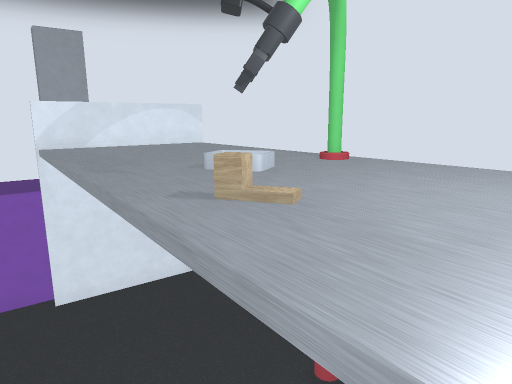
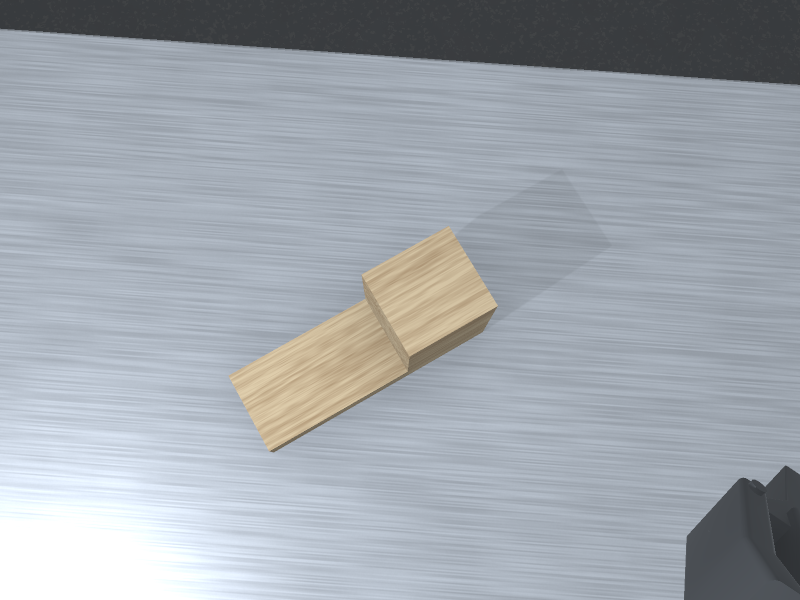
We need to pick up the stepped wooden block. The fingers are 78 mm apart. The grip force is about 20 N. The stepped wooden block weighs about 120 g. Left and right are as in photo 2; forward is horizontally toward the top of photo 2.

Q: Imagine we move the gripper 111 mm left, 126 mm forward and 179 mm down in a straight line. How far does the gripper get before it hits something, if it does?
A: About 153 mm
